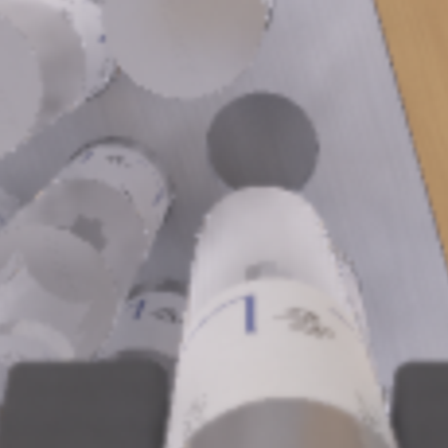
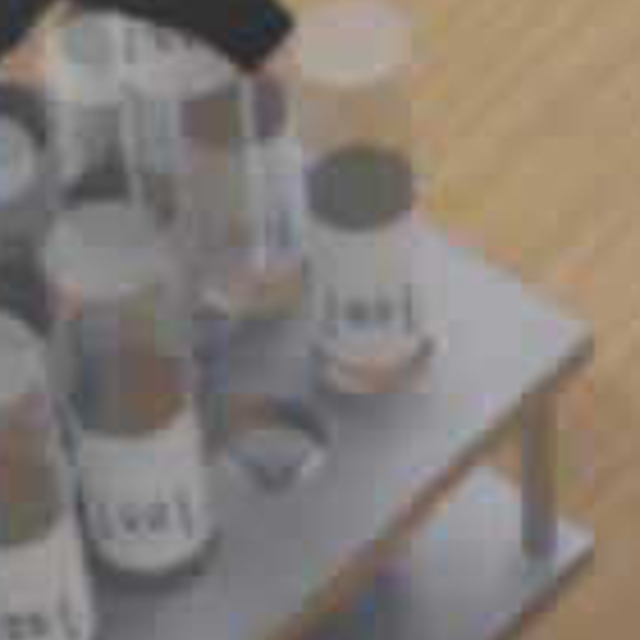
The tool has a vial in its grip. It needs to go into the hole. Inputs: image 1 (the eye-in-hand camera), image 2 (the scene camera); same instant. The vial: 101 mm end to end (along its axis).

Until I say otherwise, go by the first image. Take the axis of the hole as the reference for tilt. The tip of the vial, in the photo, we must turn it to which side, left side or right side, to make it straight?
right
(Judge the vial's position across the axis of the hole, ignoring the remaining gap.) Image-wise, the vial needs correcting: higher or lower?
Higher
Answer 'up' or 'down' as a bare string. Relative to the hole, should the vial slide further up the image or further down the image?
up
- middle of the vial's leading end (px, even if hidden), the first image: [260, 225]
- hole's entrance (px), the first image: [261, 149]
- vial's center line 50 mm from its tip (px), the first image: [272, 366]
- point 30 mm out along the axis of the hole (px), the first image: [257, 188]
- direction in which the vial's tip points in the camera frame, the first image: [-0.03, -0.26, 0.96]
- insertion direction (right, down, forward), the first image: [0.00, -0.25, 0.97]
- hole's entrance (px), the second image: [264, 445]
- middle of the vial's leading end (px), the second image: [213, 332]
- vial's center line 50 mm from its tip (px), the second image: [179, 50]
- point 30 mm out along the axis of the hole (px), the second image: [247, 290]
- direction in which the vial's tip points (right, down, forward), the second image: [-0.01, 0.49, 0.87]
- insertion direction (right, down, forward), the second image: [0.00, 0.52, 0.86]
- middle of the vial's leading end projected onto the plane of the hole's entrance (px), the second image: [230, 464]
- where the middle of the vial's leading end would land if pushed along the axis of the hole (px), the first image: [263, 187]
